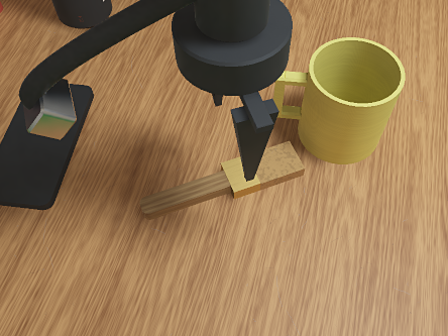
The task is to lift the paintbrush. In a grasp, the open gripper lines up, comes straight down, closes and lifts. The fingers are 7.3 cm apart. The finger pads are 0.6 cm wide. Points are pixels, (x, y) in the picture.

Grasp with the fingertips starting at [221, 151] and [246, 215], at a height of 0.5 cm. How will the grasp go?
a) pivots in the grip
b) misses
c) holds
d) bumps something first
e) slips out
c
